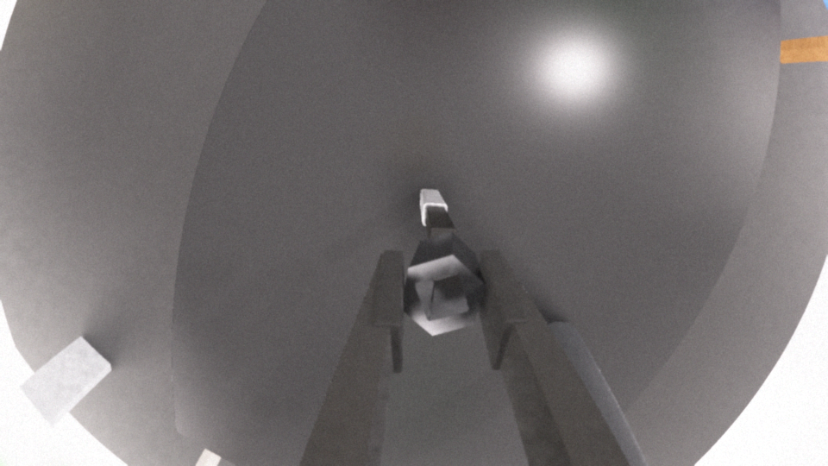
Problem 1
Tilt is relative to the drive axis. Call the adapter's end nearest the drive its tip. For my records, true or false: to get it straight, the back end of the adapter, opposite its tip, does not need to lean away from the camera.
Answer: False
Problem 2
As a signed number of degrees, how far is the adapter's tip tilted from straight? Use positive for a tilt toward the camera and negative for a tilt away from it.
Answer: -7°
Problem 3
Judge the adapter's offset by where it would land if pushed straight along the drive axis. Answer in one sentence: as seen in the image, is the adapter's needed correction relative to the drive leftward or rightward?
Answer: Its needed correction is rightward.
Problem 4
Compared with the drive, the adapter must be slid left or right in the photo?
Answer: Right
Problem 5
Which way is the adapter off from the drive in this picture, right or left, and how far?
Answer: Left, 2.3 mm
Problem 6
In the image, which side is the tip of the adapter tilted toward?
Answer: Right
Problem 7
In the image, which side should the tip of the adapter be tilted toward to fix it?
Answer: Left
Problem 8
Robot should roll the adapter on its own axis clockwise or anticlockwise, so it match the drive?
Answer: clockwise
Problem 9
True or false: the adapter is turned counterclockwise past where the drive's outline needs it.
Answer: True
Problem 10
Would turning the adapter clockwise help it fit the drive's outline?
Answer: Yes.
